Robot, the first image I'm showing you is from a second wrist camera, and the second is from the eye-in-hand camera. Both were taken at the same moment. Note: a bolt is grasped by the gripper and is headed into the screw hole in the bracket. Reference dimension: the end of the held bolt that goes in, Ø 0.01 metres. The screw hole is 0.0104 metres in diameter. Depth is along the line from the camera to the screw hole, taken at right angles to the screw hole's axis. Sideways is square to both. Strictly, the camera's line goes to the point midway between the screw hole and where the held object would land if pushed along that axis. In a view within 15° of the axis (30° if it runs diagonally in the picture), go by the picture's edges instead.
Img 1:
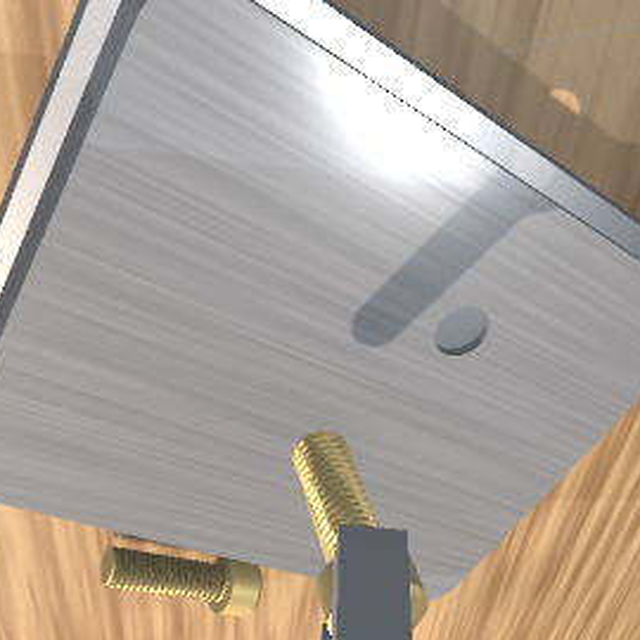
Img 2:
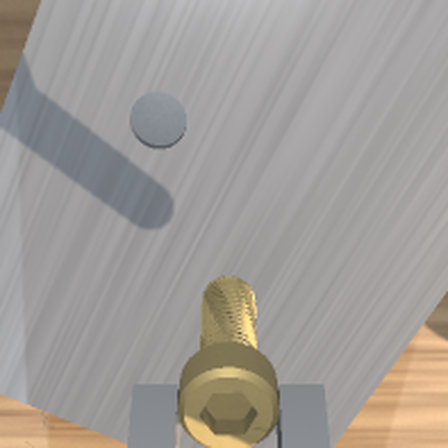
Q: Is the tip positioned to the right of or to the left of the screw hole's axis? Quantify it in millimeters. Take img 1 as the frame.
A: 31.5 mm left

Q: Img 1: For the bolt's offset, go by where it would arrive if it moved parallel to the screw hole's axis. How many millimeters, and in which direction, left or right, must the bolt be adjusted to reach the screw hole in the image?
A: 31.5 mm, right
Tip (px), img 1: [319, 450]
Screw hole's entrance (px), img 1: [461, 331]
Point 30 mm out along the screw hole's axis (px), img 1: [524, 440]
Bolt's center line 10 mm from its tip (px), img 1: [333, 490]
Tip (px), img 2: [228, 298]
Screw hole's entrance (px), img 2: [158, 120]
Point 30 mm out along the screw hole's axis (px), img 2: [144, 177]
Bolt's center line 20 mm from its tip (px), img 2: [228, 353]
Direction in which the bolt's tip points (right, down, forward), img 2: [0.00, -0.56, 0.83]
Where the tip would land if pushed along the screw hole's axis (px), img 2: [228, 265]
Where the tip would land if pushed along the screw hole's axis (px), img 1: [300, 398]

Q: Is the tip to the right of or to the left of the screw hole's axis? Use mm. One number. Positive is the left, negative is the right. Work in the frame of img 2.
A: -15.9
